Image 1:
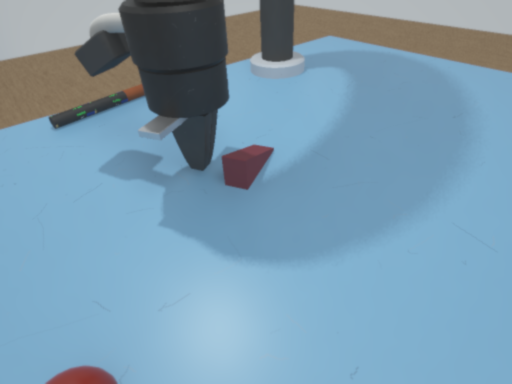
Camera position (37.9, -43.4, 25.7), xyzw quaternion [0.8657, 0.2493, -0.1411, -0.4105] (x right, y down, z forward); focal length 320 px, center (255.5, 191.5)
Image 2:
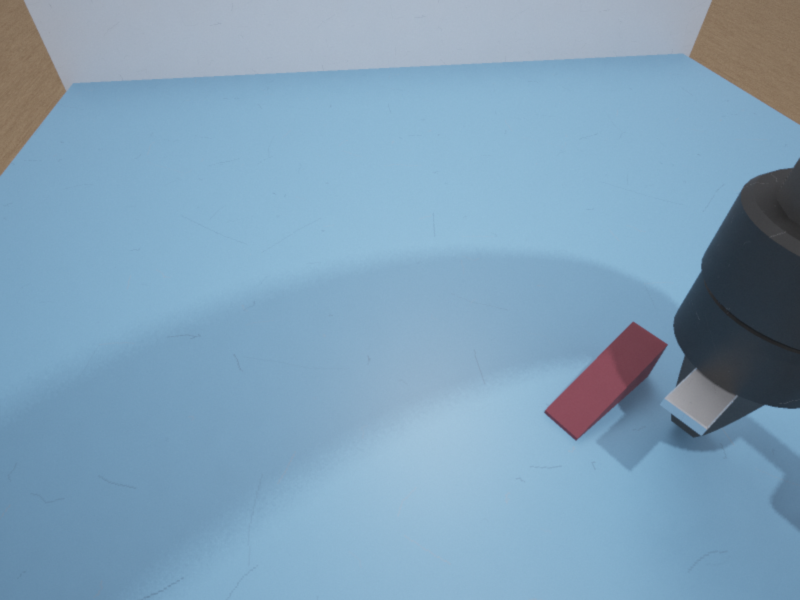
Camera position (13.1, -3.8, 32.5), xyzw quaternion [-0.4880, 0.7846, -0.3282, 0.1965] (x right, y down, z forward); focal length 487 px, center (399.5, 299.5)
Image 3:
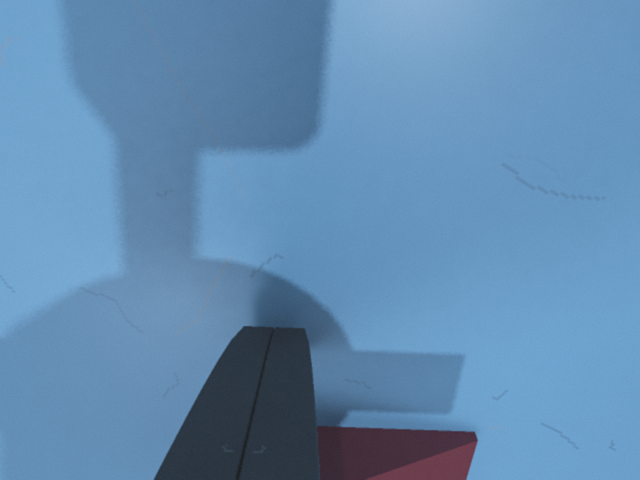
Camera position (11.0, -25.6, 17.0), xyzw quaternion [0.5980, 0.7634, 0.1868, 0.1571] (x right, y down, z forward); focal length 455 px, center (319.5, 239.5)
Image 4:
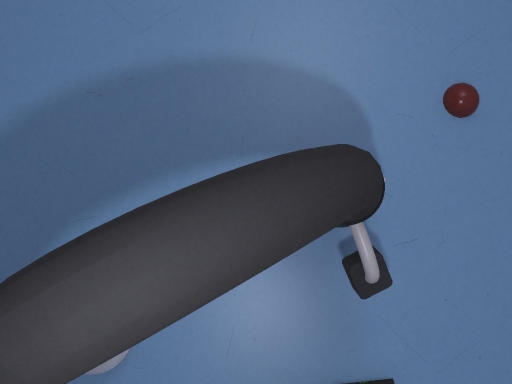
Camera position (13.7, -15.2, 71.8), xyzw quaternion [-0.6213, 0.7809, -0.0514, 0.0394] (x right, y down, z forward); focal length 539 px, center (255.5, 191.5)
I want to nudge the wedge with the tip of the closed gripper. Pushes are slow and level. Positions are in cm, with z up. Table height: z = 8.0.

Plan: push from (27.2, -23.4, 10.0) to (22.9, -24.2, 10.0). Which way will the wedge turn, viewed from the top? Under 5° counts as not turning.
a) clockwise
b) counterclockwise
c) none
a
